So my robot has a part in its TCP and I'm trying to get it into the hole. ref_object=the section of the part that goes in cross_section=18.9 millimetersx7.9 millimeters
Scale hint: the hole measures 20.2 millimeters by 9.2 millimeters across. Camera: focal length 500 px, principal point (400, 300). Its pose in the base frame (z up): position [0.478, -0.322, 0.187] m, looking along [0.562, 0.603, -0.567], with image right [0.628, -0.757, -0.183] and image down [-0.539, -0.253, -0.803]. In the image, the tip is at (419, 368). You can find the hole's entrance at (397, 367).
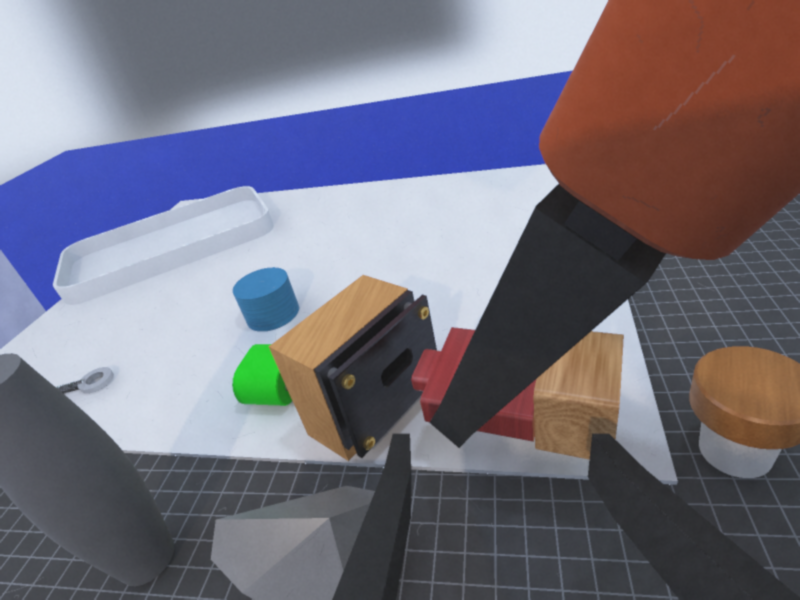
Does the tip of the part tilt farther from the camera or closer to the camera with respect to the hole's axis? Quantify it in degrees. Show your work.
If it were straight, the part would be seen about 58° from end-on
It's seen about 70° from end-on
Its tail end leans 70 - 58 = 12° farther from the camera, so its tip points closer to the camera
Answer: Closer, 12 deg
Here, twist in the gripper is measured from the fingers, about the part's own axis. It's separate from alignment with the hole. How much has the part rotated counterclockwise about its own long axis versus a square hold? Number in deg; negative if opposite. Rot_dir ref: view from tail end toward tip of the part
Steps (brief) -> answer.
Across its tip, its midline runs from (412, 384) to (426, 354)
Square in the fingers, that would run from (412, 384) to (426, 354)
So it's rolled about 0°
Answer: 0
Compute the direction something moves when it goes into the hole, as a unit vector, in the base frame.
[0.00, 1.00, 0.00]
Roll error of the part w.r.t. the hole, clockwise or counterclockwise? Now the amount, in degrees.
Counterclockwise, 2 deg
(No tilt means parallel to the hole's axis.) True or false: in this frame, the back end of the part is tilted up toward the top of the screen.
True
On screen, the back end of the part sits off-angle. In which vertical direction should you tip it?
Down
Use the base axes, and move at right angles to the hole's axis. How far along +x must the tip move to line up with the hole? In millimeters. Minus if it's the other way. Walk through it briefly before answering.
Move down in the image ≈ 3.2 mm, along [-0.81, 0.00, -0.59]
Move farther from the camera ≈ 4.7 mm, along [0.59, 0.00, -0.81]
x: 3.2 × -0.81 + 4.7 × 0.59 = 0.2 mm
Answer: 0.2
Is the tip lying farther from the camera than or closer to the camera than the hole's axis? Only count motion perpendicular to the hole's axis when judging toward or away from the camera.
Closer
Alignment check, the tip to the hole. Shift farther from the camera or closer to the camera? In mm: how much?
Farther, 4.7 mm
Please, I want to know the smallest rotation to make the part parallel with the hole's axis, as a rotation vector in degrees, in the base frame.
[-1, 0, -18]
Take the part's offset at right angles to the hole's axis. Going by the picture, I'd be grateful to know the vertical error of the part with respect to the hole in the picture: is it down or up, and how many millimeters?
Up, 3.2 mm
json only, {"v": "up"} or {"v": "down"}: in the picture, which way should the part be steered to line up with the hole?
{"v": "down"}
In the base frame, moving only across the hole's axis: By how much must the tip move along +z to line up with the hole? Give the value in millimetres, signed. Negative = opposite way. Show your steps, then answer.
Move down in the image ≈ 3.2 mm, along [-0.81, 0.00, -0.59]
Move farther from the camera ≈ 4.7 mm, along [0.59, 0.00, -0.81]
z: 3.2 × -0.59 + 4.7 × -0.81 = -5.7 mm
Answer: -5.7
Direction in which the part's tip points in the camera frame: [-0.92, -0.08, 0.39]
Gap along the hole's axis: 13.9 mm
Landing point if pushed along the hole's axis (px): (394, 358)
